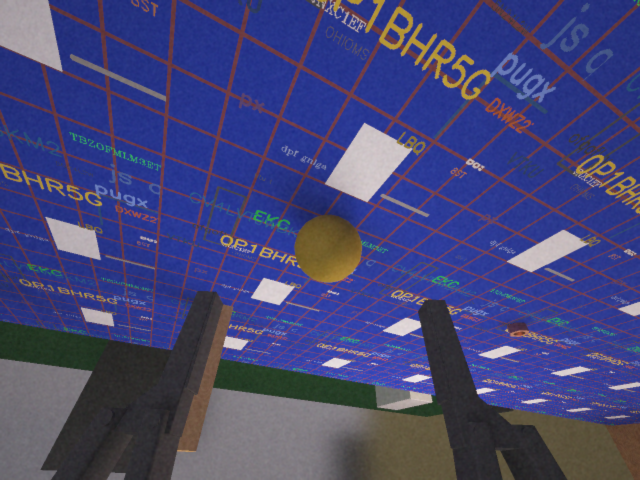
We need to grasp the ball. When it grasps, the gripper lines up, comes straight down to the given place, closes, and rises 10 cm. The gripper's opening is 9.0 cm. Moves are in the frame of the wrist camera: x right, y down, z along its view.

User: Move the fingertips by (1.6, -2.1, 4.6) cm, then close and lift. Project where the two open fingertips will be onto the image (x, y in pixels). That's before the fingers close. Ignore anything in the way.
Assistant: (273, 248) and (420, 254)

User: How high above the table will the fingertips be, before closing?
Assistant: 1.9 cm

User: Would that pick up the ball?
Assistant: Yes.
